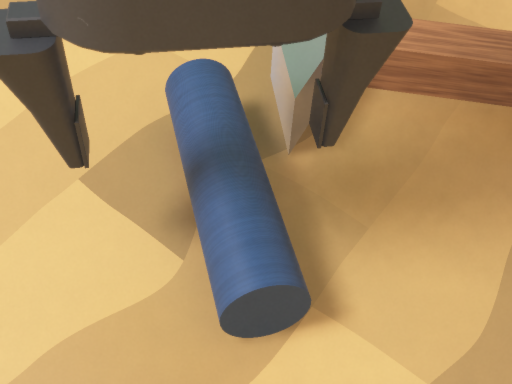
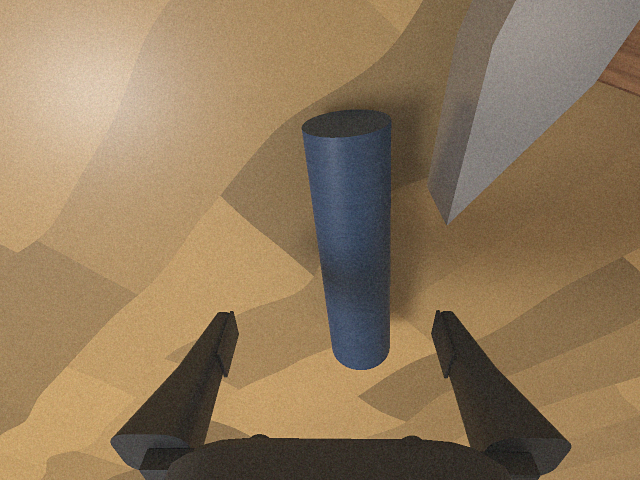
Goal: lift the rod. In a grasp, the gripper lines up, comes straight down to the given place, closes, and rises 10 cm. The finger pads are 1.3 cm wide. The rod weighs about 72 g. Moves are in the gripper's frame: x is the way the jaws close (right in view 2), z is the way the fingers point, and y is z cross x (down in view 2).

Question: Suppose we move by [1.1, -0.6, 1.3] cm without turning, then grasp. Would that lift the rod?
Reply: No

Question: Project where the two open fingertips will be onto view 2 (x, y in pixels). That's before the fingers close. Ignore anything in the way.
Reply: [268, 286] and [455, 285]

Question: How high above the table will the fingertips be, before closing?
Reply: 3.0 cm

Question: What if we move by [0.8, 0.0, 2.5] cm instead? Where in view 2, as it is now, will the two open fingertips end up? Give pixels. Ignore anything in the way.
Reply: [268, 278] and [439, 277]
